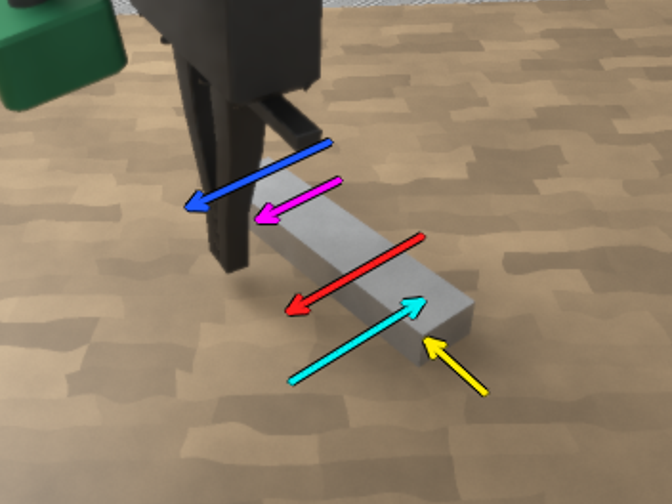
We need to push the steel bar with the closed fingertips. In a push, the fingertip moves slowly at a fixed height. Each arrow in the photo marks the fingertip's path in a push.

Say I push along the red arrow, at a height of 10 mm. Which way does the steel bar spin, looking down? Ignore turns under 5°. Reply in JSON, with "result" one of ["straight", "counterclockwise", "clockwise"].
{"result": "clockwise"}
